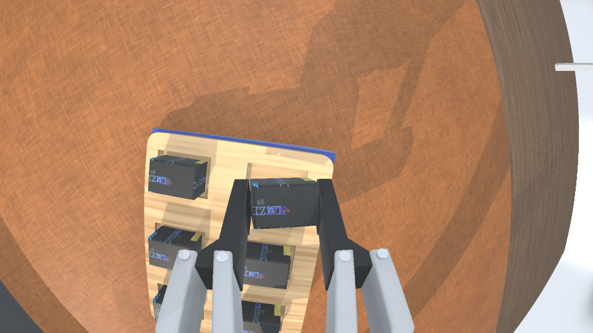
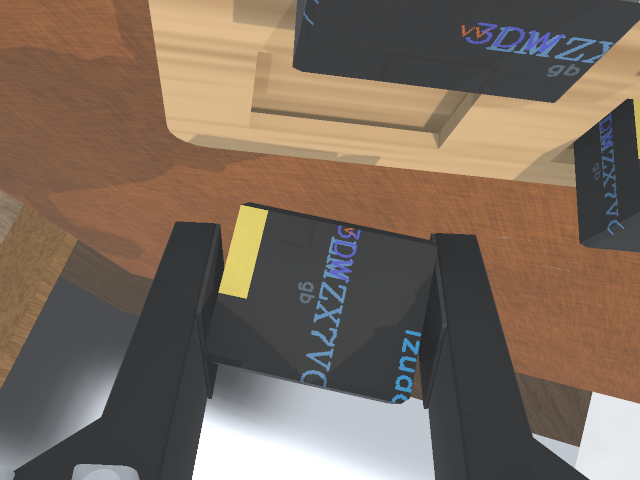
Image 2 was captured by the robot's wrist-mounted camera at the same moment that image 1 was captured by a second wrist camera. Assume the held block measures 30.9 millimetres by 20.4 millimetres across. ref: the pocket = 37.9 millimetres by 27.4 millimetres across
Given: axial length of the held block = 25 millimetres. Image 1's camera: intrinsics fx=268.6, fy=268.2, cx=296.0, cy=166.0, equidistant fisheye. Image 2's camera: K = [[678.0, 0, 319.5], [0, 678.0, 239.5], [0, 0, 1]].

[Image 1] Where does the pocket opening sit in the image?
(274, 188)
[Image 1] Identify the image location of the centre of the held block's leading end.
(279, 196)
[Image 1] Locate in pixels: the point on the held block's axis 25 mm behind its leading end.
(287, 206)
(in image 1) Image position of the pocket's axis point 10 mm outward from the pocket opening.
(274, 191)
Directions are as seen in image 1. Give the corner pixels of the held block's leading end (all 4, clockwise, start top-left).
(251, 180), (304, 178), (304, 211), (252, 214)
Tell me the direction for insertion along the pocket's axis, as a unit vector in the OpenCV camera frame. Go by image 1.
[-0.06, -0.13, 0.99]
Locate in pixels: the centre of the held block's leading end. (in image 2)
(338, 235)
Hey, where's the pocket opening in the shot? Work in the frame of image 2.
(359, 106)
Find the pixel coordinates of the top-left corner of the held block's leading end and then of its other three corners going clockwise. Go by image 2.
(249, 201), (431, 240), (415, 264), (259, 231)
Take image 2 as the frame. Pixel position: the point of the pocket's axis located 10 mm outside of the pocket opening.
(357, 158)
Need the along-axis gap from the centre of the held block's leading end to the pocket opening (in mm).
24 mm
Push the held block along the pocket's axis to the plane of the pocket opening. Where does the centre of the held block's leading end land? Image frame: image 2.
(344, 107)
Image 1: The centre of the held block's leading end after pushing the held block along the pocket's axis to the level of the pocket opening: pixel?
(279, 187)
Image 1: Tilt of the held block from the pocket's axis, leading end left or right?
Left
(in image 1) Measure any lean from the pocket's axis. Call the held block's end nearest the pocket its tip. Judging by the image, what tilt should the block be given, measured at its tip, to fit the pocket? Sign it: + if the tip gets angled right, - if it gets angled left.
9°
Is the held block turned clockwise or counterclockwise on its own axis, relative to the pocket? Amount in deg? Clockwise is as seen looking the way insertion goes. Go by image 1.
Counterclockwise, 8°
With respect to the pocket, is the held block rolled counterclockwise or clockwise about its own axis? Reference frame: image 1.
Counterclockwise
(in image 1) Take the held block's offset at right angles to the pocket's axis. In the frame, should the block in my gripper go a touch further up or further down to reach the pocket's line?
down
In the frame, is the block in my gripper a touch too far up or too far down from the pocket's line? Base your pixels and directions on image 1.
up
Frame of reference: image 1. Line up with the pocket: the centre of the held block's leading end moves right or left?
Left
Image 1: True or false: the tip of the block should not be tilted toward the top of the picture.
False
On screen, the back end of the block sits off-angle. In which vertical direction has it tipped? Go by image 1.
Up
